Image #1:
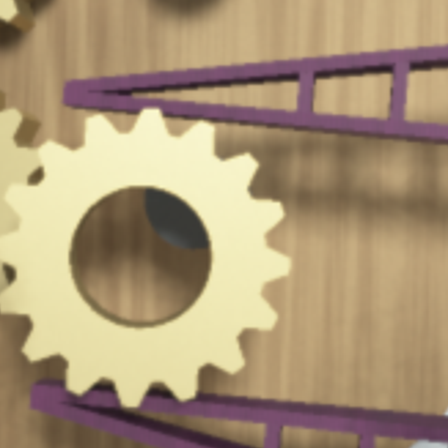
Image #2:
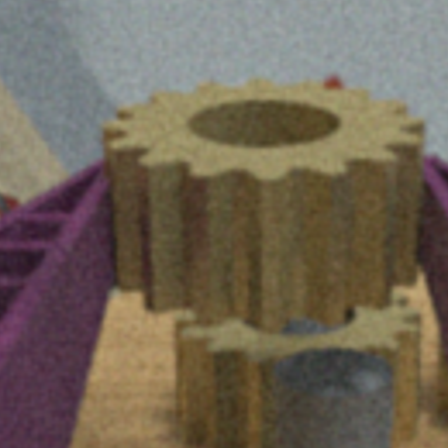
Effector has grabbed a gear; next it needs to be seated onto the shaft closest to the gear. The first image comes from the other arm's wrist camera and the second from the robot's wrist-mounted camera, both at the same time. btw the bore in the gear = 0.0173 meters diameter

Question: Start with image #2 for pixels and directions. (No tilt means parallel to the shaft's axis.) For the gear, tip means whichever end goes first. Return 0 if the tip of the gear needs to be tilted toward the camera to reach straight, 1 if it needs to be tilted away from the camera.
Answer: 0

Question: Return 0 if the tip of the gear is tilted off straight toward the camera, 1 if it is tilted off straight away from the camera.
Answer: 1

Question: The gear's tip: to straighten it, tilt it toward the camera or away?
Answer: Toward, by 5°.

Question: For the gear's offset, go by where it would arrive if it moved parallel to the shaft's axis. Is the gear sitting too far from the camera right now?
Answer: Yes

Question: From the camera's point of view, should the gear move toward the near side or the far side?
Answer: Toward the near side.

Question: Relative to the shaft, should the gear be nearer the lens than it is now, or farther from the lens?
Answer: Nearer

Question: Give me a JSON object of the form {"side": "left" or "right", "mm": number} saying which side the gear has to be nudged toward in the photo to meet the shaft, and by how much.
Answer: {"side": "right", "mm": 8}
